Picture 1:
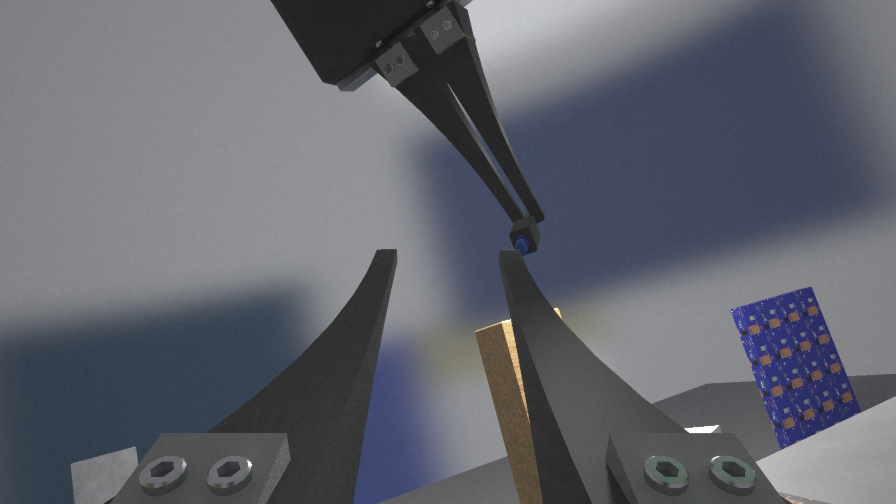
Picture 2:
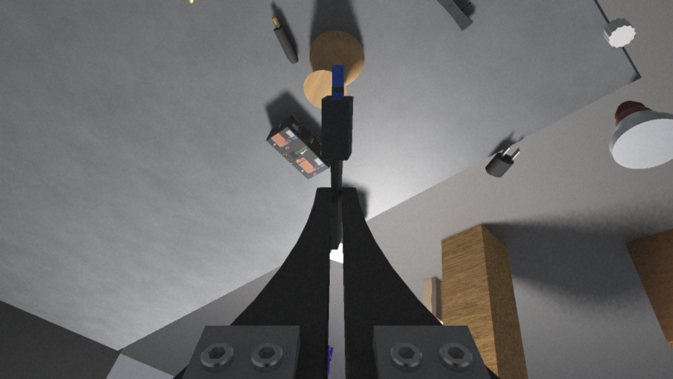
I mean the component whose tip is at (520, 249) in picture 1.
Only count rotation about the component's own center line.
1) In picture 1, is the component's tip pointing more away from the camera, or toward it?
toward

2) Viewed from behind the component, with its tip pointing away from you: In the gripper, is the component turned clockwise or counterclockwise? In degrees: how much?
counterclockwise, 10°
